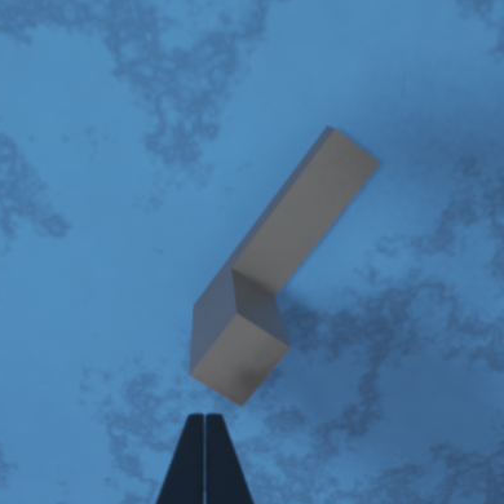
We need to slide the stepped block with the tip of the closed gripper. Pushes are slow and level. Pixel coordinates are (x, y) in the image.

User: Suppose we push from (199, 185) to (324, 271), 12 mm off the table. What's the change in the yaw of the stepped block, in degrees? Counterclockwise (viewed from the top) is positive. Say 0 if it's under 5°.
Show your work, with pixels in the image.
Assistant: In the image, it goes mostly right.
The center of mass is at (260, 281). Projected to the push's height, it's at (257, 271).
The push's line passes above the center of mass.
Pushing right, above the center of mass, turns it clockwise.
Answer: -48
